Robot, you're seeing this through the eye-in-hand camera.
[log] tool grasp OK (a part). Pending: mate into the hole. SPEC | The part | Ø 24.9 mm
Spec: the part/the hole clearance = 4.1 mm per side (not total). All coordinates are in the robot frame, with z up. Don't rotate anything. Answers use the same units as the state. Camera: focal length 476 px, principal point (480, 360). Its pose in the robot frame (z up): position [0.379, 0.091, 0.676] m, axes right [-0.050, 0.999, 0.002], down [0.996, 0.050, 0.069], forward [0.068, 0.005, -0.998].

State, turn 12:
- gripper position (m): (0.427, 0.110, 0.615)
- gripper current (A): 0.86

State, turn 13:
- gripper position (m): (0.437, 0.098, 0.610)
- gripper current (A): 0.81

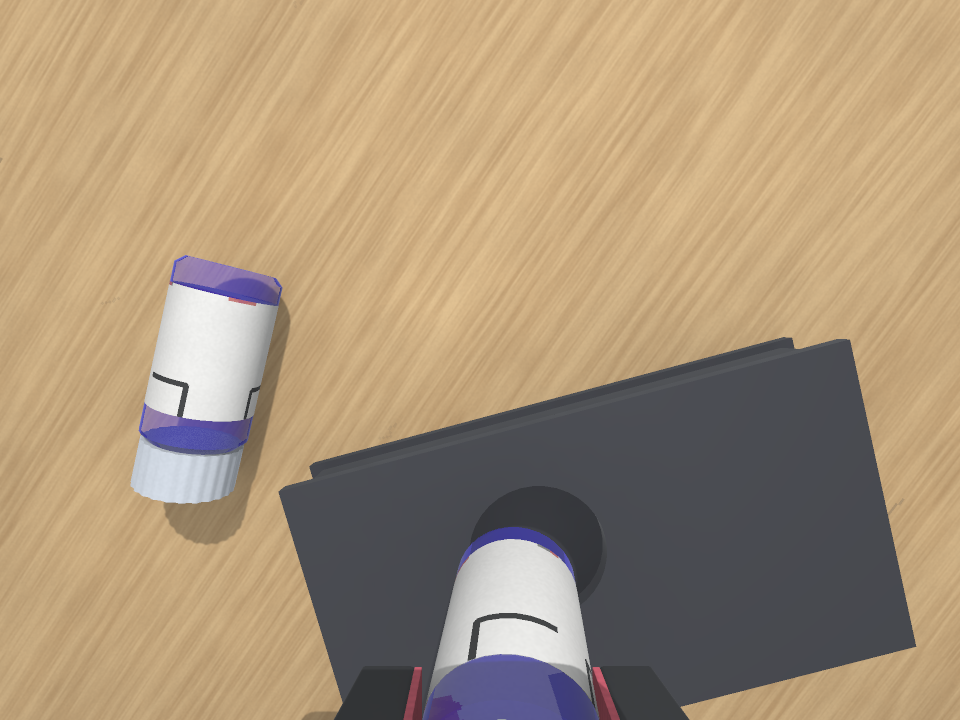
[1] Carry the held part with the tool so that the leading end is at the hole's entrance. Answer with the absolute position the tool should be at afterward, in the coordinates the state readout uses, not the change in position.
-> (0.437, 0.104, 0.598)

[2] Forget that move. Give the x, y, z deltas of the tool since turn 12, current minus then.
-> (0.010, -0.012, -0.005)
